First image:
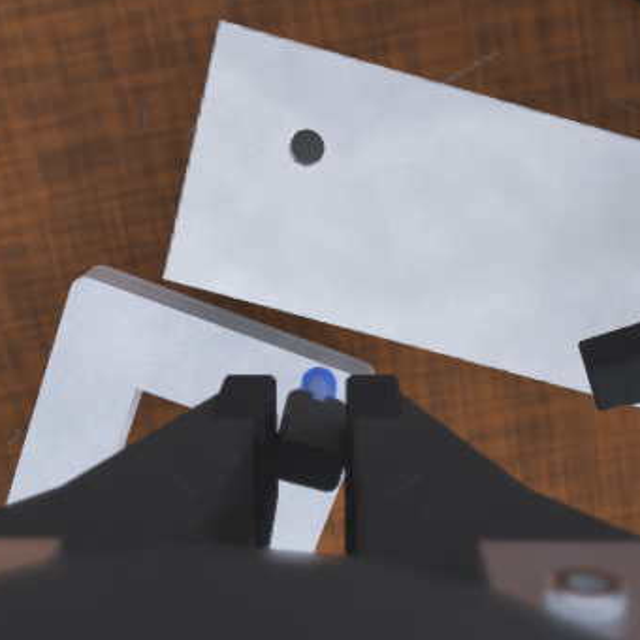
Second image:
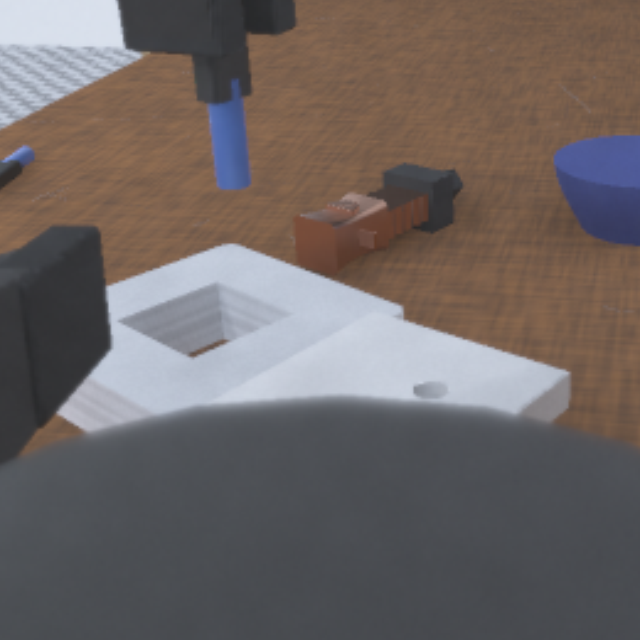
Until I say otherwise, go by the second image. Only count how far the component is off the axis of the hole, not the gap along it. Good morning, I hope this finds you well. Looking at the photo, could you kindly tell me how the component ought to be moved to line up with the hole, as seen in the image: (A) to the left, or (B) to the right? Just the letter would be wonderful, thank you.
B
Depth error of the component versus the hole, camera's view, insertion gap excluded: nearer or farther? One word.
farther
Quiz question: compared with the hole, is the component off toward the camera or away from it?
Away from it
